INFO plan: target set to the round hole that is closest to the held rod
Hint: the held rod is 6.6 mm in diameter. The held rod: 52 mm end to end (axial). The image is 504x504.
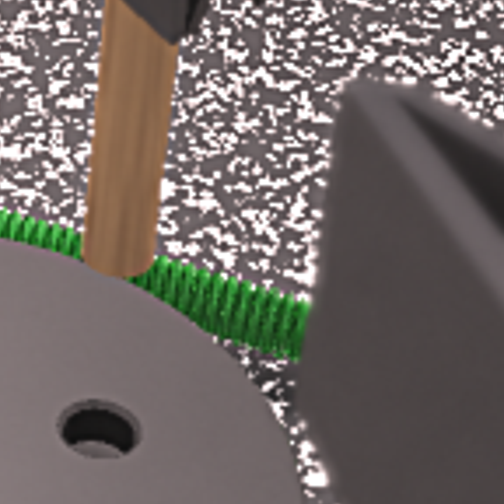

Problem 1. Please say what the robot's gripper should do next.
It's lined up and straight, so push it straight in.
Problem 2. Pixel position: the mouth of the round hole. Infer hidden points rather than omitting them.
(99, 428)
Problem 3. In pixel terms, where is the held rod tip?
(117, 254)
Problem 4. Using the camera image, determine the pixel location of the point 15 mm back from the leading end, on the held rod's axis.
(130, 125)
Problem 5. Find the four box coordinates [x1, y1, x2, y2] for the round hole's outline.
[63, 403, 135, 454]
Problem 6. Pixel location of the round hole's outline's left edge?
(63, 423)
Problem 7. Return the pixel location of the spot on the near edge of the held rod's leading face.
(115, 277)
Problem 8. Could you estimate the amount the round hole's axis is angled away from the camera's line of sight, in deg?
46
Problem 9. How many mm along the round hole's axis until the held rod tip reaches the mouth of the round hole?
22.6 mm
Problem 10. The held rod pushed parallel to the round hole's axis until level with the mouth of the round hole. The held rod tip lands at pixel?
(98, 430)
